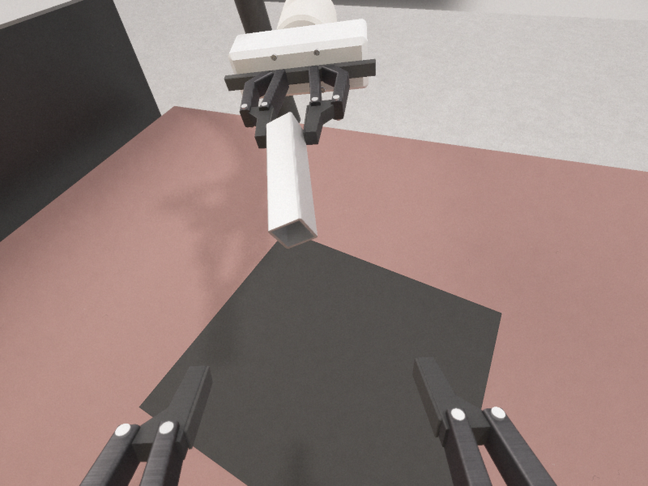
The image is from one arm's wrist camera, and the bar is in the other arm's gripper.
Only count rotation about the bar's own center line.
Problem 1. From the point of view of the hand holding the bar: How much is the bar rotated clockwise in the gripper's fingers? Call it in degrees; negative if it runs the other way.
18

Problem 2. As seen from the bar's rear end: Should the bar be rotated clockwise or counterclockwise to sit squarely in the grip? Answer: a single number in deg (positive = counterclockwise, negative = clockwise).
18
